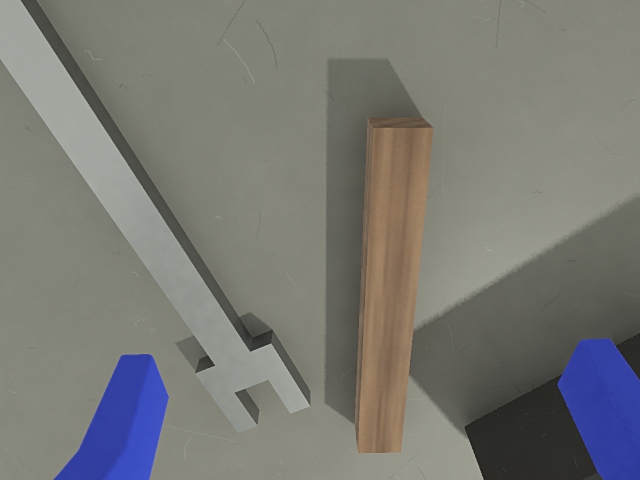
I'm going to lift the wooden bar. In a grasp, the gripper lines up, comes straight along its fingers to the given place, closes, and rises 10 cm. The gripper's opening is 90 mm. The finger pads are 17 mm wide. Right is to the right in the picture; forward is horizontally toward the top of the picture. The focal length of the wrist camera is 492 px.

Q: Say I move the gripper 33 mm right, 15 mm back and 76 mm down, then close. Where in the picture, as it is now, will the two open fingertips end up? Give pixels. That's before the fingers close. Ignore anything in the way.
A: (310, 270) and (549, 262)

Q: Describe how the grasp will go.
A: It's held firmly, and lifts cleanly.

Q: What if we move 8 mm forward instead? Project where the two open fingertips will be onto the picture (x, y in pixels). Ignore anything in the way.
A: (156, 347) and (575, 333)
